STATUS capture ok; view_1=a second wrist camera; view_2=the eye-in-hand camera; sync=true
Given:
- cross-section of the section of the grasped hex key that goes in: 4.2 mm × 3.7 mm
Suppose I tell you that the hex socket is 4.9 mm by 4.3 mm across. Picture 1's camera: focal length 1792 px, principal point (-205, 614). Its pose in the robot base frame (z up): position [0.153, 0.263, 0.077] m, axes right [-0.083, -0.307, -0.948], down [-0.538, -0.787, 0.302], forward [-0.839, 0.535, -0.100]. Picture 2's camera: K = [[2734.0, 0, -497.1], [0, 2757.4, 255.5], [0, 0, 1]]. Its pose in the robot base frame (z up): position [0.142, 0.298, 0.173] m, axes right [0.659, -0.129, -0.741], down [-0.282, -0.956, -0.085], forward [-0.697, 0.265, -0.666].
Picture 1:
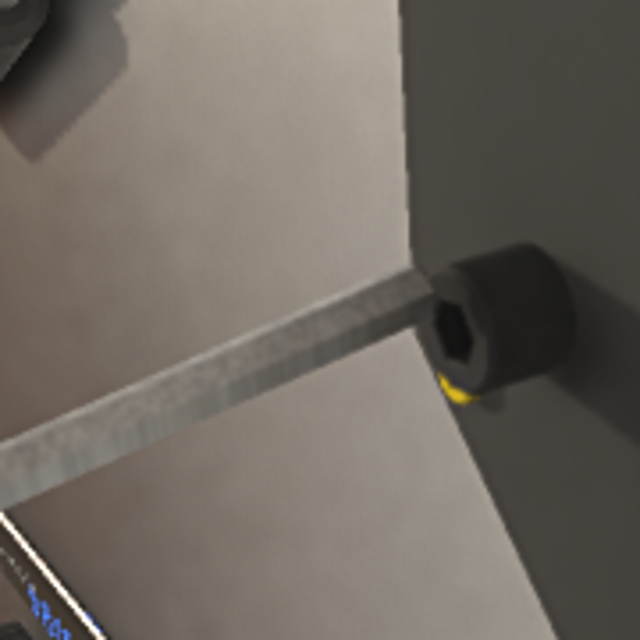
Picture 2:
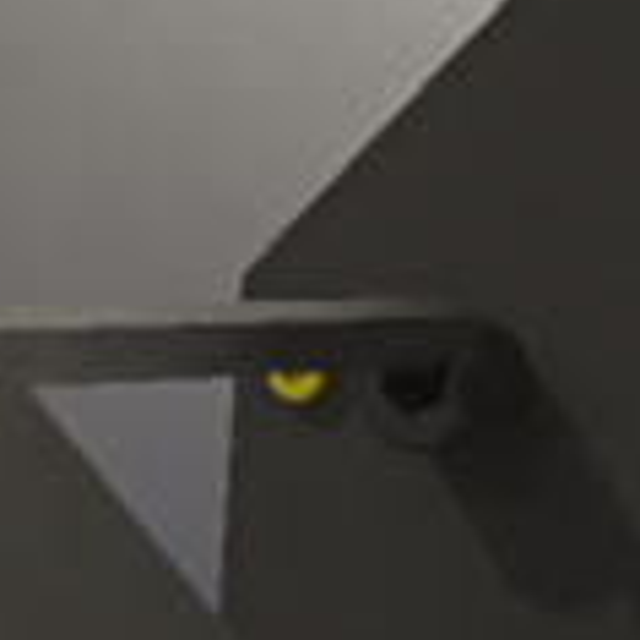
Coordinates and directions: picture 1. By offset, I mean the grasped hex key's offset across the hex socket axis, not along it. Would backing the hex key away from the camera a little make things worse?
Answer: No

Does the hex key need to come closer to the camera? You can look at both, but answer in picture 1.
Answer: No.

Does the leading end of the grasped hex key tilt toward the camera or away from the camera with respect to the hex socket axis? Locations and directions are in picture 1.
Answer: Toward

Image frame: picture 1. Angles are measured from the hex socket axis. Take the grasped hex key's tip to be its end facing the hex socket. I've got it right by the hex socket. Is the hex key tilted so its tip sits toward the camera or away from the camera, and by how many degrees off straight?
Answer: Tip toward the camera, 4°

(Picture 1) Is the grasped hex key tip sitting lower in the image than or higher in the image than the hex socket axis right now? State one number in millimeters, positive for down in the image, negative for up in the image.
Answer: -3.4

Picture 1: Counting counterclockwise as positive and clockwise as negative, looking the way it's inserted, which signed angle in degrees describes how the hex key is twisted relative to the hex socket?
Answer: 9°

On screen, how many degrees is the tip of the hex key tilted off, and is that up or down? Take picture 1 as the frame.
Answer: 7°, up

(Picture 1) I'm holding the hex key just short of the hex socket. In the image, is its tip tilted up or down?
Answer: Up
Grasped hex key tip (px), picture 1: (422, 288)
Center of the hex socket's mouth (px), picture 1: (452, 333)
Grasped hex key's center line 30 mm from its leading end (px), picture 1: (7, 473)
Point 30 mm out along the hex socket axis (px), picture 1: (32, 464)
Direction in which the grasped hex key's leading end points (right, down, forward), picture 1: [0.91, -0.41, 0.03]
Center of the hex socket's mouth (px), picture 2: (414, 378)
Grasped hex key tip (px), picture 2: (438, 332)
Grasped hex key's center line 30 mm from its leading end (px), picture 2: (103, 344)
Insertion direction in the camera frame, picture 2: [0.74, 0.08, 0.67]
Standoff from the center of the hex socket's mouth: 2.0 mm
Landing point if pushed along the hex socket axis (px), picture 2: (454, 334)
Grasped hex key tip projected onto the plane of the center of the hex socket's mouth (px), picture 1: (449, 280)
